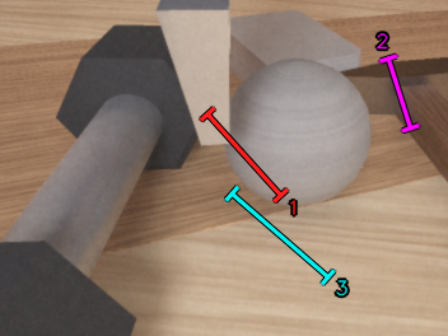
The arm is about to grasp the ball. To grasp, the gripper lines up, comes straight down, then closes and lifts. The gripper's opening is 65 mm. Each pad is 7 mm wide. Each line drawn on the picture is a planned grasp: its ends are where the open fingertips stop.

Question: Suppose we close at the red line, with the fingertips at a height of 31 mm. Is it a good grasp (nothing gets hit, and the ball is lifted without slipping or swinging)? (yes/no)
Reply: no
